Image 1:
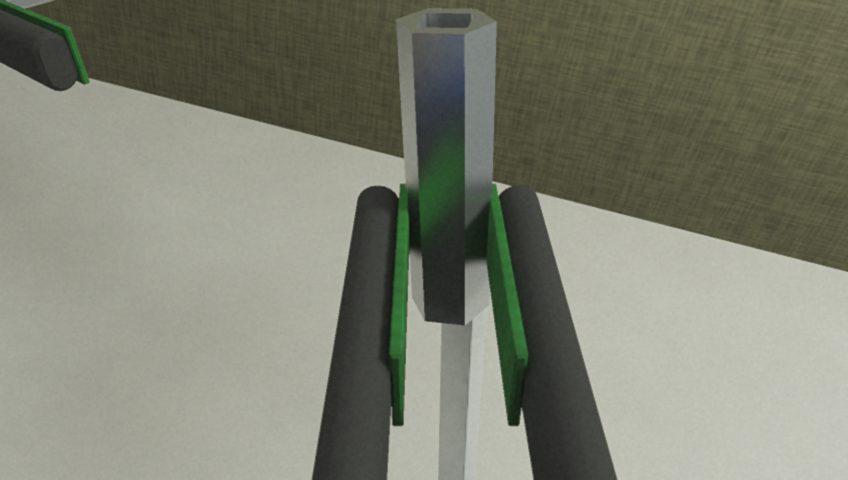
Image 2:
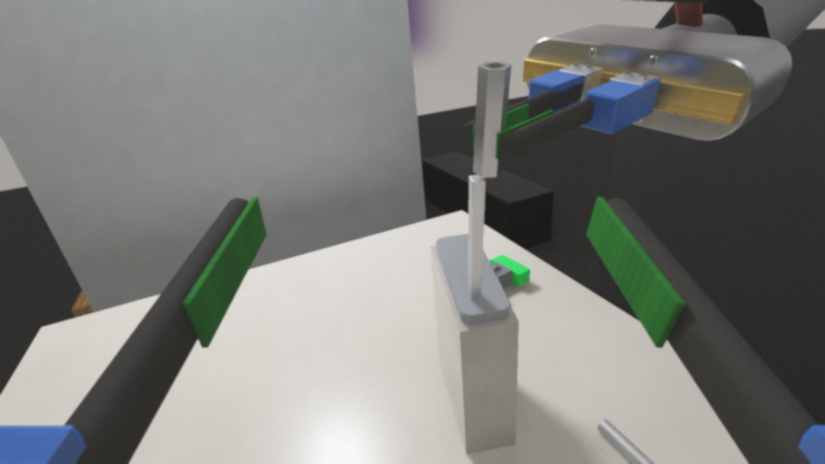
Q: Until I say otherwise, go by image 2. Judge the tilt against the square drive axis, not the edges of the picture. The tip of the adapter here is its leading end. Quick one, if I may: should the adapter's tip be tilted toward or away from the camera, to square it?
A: Toward
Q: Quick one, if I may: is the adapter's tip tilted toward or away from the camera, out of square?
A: Away
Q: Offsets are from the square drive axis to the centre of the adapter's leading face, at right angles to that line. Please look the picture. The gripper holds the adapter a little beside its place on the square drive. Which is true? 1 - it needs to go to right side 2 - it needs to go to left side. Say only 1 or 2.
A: 2
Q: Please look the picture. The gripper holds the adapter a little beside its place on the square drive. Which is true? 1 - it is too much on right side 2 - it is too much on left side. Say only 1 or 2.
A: 1
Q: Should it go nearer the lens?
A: Yes
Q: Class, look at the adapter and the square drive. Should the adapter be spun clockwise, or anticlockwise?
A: clockwise
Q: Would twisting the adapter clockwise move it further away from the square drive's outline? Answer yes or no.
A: No
